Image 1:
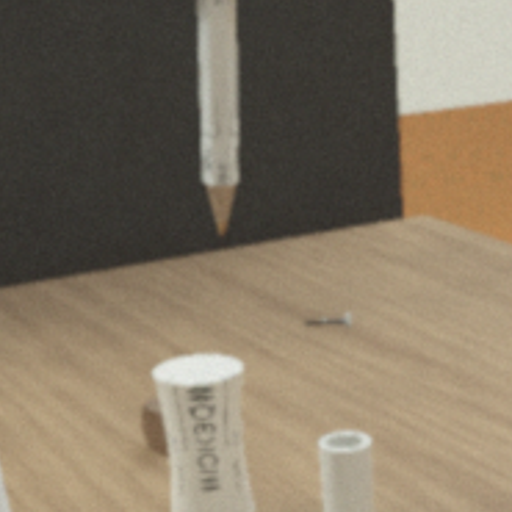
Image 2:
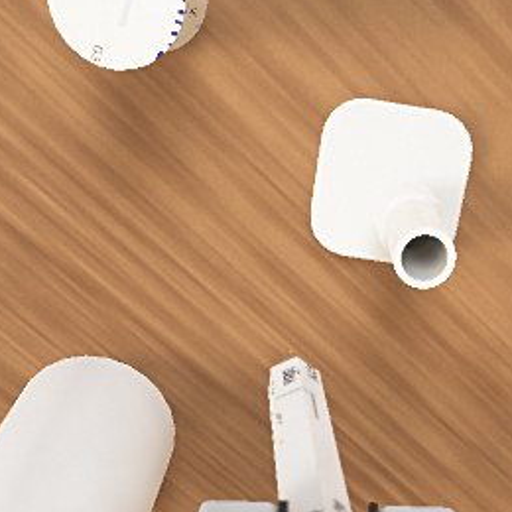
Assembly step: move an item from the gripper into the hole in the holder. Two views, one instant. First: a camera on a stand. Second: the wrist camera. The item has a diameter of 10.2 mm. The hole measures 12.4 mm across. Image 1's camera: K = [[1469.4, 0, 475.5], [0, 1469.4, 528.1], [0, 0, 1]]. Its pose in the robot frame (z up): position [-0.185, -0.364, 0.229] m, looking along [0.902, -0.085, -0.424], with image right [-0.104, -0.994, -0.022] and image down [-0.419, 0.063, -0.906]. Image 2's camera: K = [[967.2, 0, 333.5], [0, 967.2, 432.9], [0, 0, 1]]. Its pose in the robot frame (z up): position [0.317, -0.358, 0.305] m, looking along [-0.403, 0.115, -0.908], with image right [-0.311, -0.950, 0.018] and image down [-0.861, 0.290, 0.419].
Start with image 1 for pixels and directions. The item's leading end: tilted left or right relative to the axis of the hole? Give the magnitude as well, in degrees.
Left, 4°
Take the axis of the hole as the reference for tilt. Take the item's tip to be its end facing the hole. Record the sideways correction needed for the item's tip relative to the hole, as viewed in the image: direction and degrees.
Right, 4°
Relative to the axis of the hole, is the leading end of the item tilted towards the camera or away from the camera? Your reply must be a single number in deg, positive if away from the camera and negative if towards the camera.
3
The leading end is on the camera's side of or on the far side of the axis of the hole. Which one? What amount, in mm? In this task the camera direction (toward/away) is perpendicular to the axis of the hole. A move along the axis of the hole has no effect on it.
Far side, 9.9 mm
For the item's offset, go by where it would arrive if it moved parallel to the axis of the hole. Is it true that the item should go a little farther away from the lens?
No
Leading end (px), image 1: [222, 233]
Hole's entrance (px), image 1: [344, 441]
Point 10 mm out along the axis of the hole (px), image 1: [342, 411]
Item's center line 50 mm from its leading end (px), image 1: [218, 60]
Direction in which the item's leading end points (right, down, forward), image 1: [-0.06, 0.89, 0.45]
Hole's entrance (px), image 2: [424, 258]
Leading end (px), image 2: [288, 352]
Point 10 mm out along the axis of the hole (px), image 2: [428, 268]
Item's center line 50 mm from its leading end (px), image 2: [308, 470]
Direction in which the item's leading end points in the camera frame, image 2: [-0.10, -0.43, 0.90]
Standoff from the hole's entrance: 65.6 mm
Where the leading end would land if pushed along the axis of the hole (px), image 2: [294, 265]
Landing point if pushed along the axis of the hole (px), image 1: [241, 437]
